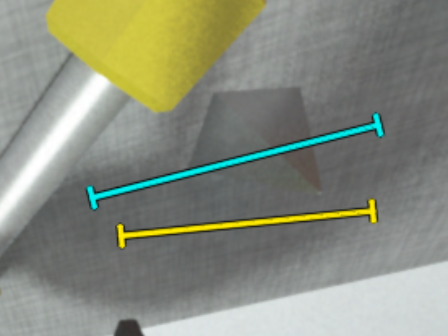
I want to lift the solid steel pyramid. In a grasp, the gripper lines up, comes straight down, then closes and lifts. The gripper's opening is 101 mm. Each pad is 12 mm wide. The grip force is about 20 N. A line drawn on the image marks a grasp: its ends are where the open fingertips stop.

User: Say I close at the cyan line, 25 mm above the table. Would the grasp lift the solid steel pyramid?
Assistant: Yes
